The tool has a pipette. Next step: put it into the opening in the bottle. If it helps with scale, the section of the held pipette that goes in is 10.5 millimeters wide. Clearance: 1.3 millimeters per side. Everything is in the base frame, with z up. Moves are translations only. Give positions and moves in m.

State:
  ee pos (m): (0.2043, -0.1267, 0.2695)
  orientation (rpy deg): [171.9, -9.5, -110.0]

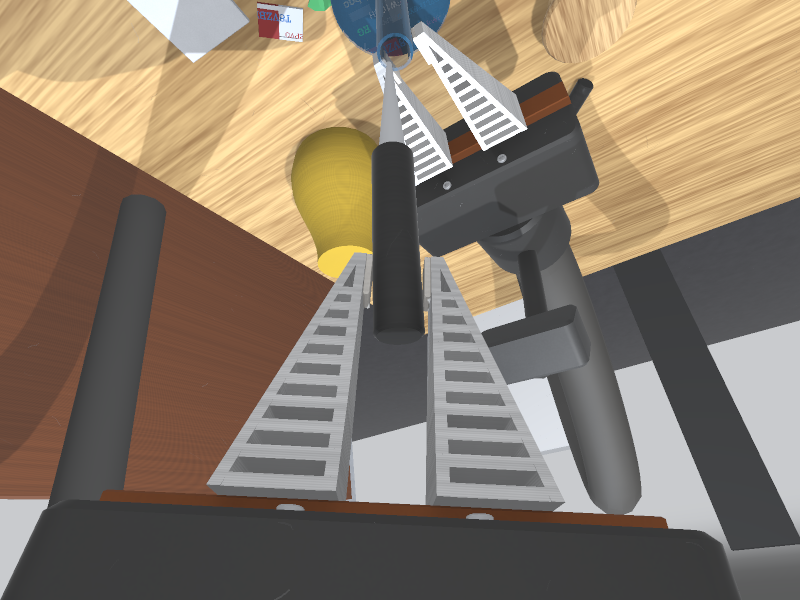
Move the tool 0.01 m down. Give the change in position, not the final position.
(0.0000, 0.0000, -0.0100)
